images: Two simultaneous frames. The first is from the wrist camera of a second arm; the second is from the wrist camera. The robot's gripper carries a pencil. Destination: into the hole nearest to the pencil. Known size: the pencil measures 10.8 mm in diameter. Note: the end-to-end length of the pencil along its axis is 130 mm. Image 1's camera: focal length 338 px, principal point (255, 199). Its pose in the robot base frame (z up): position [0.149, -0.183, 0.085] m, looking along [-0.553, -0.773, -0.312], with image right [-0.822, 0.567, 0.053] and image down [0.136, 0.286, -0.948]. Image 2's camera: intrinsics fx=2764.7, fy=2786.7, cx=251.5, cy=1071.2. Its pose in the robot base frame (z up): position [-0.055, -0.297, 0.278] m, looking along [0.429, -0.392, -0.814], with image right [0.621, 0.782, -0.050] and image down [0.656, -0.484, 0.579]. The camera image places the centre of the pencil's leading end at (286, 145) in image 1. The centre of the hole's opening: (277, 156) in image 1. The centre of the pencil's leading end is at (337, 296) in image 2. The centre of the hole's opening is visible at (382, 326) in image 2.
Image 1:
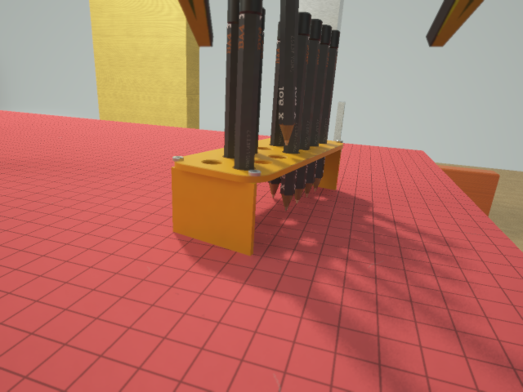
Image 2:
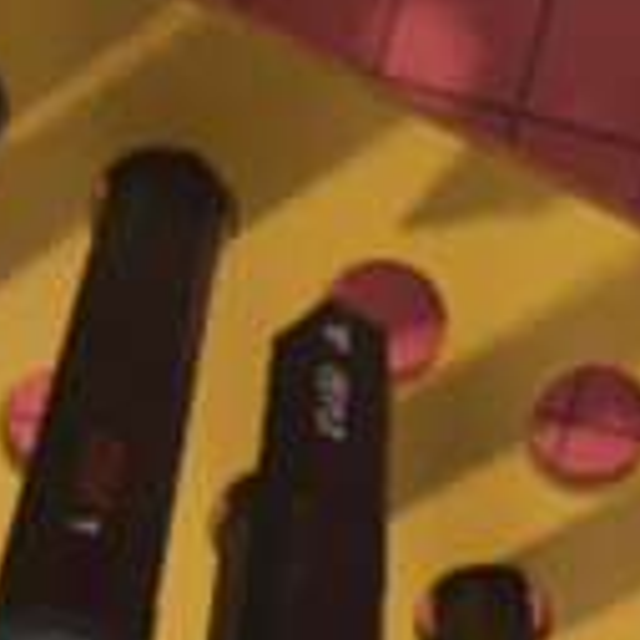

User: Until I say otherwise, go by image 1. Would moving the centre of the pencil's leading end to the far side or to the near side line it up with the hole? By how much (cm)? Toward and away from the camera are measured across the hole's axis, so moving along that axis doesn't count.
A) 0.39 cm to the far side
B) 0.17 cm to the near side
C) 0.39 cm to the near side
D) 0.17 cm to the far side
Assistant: C
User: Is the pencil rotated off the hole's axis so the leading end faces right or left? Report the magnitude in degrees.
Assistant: 3.4° right
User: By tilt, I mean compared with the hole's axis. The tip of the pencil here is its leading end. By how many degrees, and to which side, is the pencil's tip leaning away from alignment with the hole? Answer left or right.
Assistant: 3.4 degrees, right
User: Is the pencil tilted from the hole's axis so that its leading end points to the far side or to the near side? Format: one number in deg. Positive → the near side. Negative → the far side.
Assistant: 0.2
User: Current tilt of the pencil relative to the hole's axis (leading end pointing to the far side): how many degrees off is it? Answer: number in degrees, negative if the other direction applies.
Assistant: -0.2
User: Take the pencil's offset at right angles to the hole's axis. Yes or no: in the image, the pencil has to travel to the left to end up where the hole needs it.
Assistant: Yes
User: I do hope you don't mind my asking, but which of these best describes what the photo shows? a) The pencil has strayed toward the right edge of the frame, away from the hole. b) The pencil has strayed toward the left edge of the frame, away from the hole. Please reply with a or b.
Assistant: a
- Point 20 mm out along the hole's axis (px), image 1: (280, 125)
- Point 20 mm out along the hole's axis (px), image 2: (379, 415)
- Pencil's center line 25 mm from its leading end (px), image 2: (327, 430)
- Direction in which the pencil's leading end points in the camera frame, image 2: [0.05, -0.63, 0.78]
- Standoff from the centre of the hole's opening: 0.70 cm
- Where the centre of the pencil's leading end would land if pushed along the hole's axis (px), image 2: (339, 267)
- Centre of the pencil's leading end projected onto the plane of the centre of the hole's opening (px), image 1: (285, 156)
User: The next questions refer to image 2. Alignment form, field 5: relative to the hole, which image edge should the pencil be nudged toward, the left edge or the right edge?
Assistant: Right edge
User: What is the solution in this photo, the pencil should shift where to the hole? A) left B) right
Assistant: B
